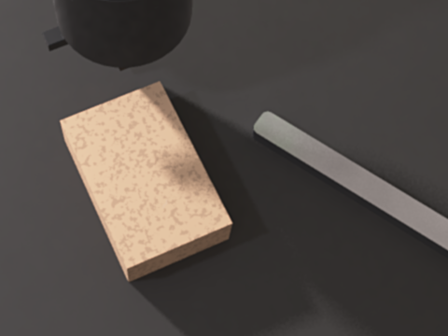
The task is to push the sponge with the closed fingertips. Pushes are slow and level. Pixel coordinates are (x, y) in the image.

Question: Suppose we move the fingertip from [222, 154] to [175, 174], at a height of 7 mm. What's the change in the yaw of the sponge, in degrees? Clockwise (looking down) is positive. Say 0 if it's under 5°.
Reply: 0
